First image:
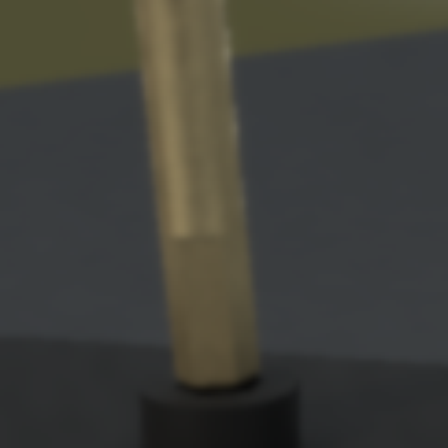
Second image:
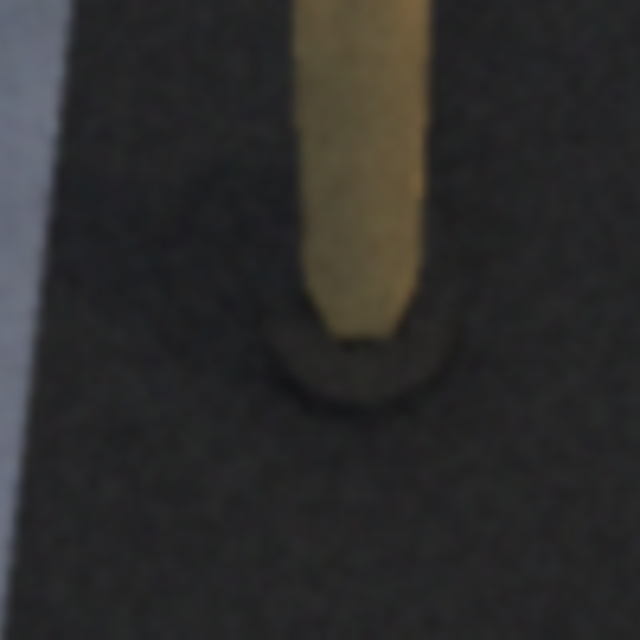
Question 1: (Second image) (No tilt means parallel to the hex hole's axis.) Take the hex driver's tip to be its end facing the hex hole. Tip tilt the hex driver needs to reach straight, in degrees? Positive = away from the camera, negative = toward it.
-4°
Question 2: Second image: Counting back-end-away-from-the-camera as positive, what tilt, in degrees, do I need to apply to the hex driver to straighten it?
4 degrees
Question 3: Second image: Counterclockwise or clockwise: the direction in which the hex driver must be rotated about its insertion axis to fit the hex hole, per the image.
counterclockwise
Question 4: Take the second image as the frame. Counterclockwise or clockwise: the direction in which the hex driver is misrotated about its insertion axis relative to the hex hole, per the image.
clockwise
